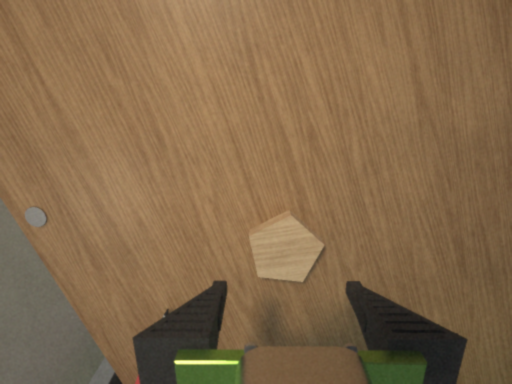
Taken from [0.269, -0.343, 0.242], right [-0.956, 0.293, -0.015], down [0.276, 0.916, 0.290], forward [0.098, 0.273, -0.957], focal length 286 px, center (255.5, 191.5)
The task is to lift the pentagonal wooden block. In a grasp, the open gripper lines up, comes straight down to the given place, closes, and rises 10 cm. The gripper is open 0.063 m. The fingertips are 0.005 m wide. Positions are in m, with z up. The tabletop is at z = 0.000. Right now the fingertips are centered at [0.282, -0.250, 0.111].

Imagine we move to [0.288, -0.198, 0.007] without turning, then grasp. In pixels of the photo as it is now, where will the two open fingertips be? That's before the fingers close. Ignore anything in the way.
[251, 266] and [318, 266]

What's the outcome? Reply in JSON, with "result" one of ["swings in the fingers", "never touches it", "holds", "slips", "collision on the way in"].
{"result": "holds"}

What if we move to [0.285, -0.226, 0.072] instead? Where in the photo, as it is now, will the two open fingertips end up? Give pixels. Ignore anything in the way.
[241, 281] and [333, 282]
